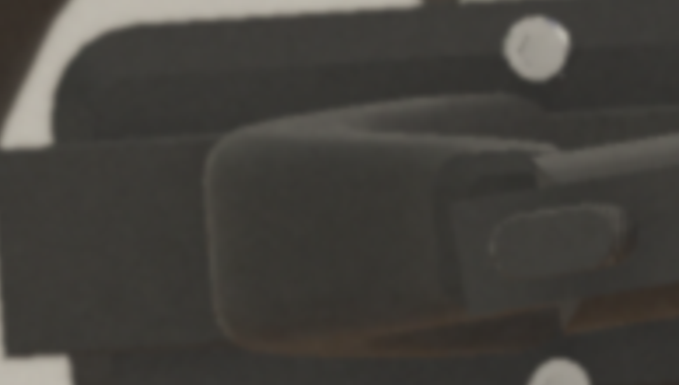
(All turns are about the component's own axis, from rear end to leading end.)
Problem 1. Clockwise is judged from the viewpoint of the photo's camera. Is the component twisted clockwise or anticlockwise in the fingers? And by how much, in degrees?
Anticlockwise, 6°
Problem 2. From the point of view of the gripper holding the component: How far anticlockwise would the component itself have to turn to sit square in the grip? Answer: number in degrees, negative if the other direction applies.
+6
